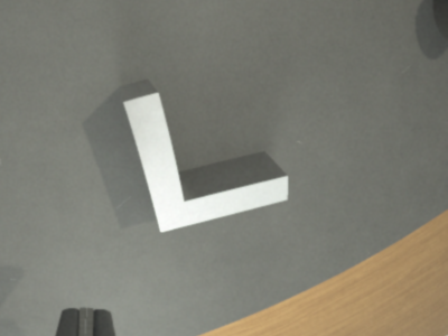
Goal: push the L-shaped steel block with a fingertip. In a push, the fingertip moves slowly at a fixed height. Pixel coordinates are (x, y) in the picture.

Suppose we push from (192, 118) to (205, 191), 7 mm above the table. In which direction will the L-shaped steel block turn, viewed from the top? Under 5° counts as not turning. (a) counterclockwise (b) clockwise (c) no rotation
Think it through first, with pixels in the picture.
In the picture, it goes mostly down.
The center of mass is at (191, 169). Projected to the push's height, it's at (187, 162).
The push's line passes right of the center of mass.
Pushing down, right of the center of mass, turns it clockwise.
Answer: b
